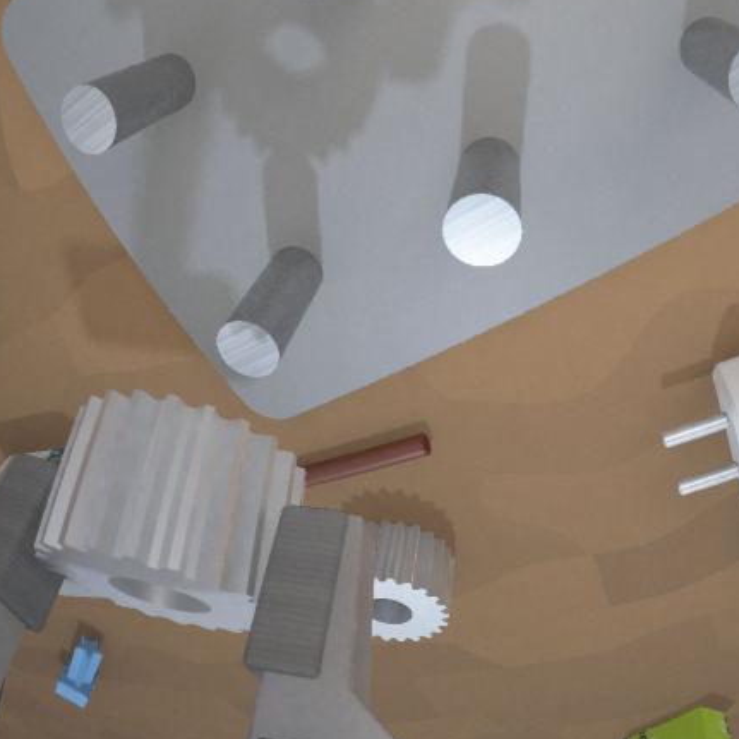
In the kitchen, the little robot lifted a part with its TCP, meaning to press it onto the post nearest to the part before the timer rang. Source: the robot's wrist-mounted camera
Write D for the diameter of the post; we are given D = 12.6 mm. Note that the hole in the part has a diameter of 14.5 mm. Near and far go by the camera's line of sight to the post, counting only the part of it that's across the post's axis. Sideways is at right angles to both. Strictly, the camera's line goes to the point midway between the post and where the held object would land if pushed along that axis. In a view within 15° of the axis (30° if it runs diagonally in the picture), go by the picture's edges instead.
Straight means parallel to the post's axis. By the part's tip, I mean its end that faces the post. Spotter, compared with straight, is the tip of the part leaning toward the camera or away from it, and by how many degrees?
Toward the camera, 14°
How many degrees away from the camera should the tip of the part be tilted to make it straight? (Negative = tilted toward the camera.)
14°
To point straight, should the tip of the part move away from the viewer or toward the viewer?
away
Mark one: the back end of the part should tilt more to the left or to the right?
left
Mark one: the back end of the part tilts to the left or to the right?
right
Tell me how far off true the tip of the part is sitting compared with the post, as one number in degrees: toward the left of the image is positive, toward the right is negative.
14°
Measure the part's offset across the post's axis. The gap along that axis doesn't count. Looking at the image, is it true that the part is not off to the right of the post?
No
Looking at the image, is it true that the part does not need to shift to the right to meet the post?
Yes
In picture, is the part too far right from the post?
Yes
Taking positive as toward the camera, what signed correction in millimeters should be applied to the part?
-2.1 mm
